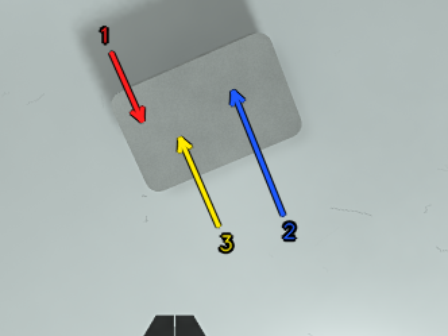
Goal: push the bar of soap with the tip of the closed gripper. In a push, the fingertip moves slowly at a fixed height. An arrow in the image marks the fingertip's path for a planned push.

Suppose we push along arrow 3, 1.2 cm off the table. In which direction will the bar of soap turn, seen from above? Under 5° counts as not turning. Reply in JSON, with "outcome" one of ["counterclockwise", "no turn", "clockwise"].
{"outcome": "clockwise"}
